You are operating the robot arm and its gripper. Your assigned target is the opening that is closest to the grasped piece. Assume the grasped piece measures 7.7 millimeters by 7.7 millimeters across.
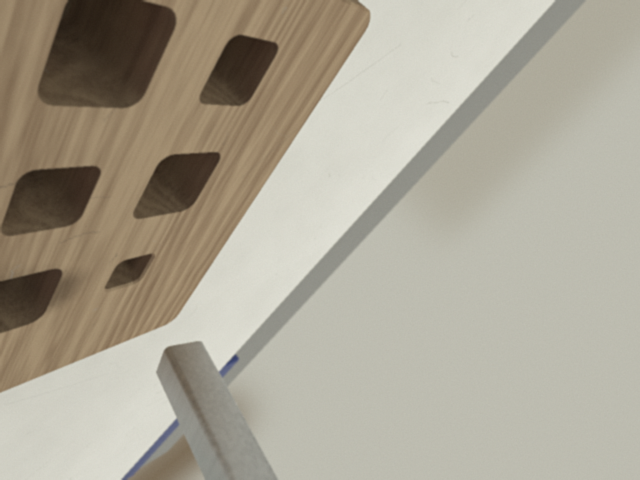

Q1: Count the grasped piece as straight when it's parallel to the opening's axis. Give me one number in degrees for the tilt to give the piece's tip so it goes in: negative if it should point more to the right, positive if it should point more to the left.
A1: +8°
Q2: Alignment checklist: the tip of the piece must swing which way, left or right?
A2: left
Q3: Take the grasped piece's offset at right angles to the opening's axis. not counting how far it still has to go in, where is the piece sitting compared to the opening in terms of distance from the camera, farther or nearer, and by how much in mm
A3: farther, 2.8 mm
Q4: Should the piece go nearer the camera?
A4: Yes
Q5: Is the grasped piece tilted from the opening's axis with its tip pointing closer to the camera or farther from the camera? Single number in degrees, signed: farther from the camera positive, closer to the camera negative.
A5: 18
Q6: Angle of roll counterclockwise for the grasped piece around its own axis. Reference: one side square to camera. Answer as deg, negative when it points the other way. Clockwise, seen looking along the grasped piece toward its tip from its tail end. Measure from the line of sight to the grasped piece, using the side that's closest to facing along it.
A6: -31
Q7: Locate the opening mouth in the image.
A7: [129, 272]
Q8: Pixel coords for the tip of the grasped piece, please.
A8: [179, 356]
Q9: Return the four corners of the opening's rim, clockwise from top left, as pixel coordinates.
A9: [119, 262], [155, 253], [139, 281], [103, 292]
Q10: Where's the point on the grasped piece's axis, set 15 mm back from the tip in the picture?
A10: [213, 424]
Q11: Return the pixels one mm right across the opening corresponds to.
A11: 5.6
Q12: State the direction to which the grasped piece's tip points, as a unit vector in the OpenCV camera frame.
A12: [-0.53, -0.62, 0.58]
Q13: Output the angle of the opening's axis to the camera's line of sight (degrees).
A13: 64
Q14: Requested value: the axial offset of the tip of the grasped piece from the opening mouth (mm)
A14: 18.2
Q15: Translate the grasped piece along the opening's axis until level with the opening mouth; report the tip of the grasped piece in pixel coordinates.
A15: [123, 284]
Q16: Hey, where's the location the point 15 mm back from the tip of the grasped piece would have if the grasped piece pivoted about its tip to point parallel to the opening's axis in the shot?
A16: [229, 422]
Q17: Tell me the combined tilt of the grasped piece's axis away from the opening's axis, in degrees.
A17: 20
